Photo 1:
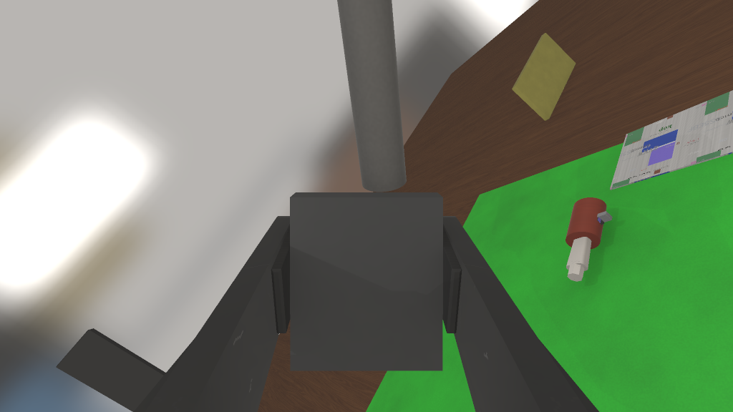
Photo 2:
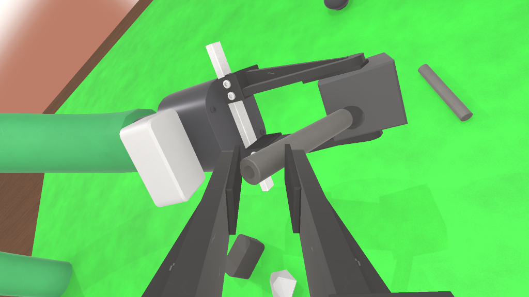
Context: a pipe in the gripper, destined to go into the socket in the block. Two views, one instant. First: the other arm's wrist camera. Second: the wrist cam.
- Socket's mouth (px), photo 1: [389, 193]
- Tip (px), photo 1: [384, 182]
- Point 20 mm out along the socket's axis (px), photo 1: [389, 111]
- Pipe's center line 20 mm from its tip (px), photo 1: [375, 97]
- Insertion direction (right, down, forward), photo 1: [0.00, 1.00, 0.02]
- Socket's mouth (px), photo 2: [351, 117]
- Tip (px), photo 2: [343, 118]
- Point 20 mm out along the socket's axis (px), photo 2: [352, 130]
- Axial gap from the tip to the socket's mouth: 2.6 mm
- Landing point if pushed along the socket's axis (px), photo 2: [343, 117]
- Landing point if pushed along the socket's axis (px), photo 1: [384, 192]
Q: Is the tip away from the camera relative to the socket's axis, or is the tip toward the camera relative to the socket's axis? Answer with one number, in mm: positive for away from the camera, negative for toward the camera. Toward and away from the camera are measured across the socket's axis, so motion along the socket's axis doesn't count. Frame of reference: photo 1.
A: -3.9
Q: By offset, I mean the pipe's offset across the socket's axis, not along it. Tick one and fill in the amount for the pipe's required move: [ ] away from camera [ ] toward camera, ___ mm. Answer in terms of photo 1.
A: Away from camera, 3.9 mm
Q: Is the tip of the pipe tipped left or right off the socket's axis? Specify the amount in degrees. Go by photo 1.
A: 5° right
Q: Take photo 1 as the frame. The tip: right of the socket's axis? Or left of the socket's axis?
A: Left
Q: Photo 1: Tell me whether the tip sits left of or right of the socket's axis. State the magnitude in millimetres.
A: 1.3 mm left
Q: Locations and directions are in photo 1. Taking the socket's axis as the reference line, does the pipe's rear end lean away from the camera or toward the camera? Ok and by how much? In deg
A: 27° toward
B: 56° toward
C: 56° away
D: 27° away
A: A
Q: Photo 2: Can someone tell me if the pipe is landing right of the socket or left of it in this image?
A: It's landing left of it.
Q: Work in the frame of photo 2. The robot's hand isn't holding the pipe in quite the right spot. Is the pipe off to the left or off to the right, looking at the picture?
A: It's off to the left.
